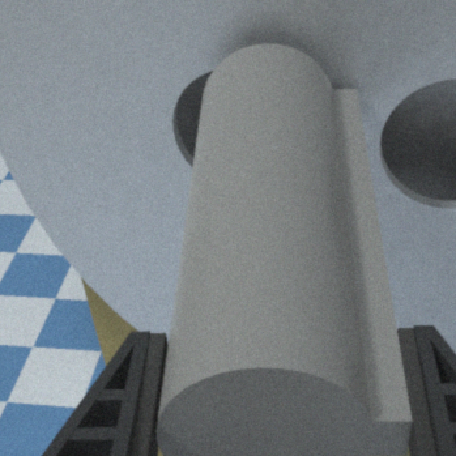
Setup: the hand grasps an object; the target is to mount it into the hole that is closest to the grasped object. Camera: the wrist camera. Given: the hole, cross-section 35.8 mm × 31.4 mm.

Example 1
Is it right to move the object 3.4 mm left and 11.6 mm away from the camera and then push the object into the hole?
No. Swing the object's rear end 10° left and 4° away from the camera, pivoting on its tip. Then make that move, and guide it straight in.
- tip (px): (268, 107)
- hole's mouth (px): (240, 134)
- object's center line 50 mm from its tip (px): (266, 261)
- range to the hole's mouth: 17.3 cm
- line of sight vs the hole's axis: 33°
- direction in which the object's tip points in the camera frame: [0.02, -0.70, 0.71]
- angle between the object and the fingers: 0°
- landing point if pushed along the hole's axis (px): (272, 96)
